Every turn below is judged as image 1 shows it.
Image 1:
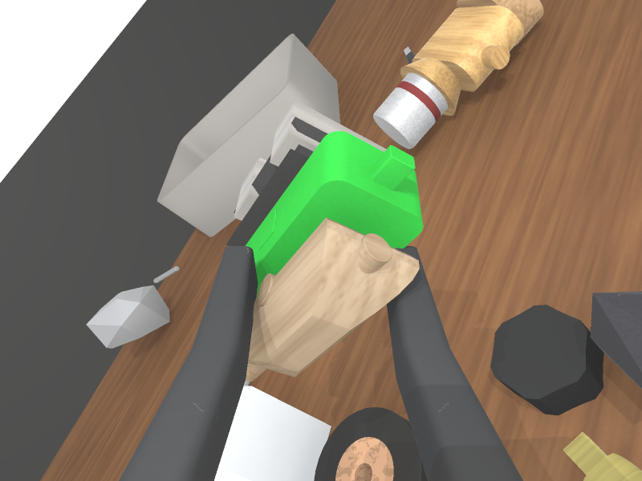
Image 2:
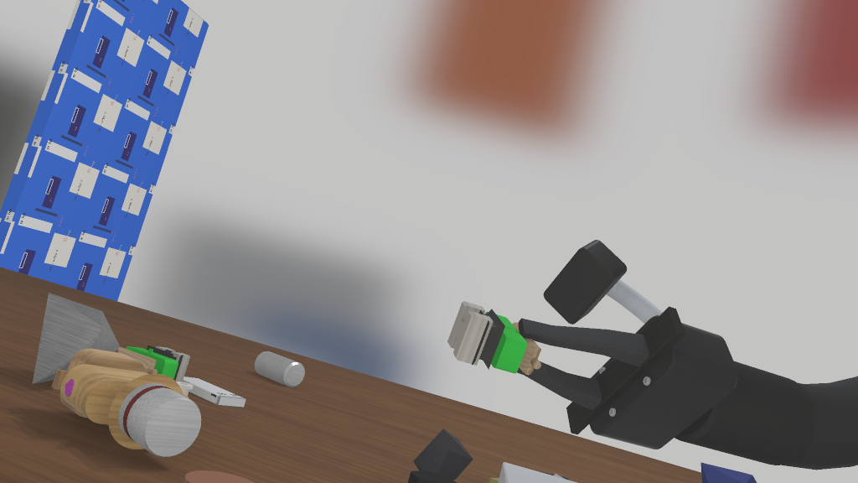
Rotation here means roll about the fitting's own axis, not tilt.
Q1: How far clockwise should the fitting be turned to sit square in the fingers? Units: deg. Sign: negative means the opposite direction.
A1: -31
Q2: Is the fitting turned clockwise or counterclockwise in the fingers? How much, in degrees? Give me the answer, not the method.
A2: Clockwise, 31°
